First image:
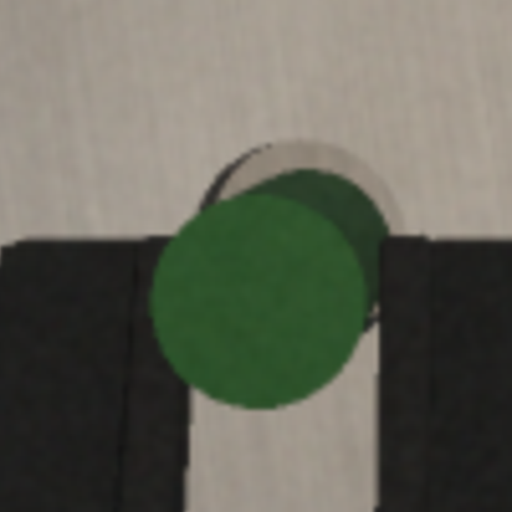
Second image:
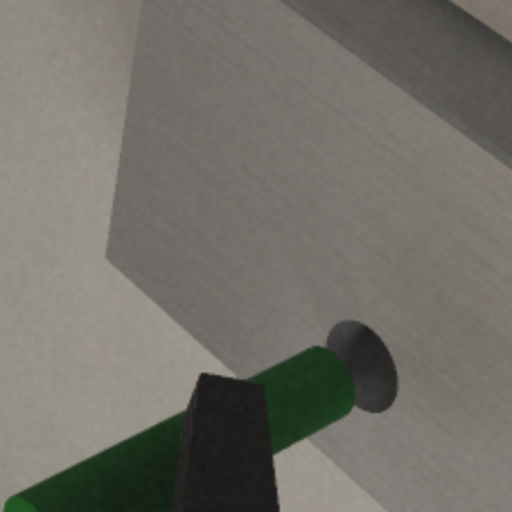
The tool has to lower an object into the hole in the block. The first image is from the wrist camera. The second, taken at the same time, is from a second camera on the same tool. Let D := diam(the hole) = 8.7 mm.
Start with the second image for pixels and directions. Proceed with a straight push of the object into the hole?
Yes. It's lined up and straight, so push it straight in.
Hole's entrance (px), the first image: [299, 247]
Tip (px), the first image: [307, 254]
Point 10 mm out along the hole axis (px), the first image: [287, 259]
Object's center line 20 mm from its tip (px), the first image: [278, 282]
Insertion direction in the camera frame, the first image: [0.00, -0.02, 1.00]
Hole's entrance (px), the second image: [361, 366]
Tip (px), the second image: [326, 382]
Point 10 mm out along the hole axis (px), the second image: [277, 409]
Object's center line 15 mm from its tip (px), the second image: [193, 451]
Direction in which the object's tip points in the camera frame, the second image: [0.72, -0.38, 0.58]
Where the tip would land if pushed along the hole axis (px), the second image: [363, 363]
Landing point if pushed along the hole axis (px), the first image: [312, 249]
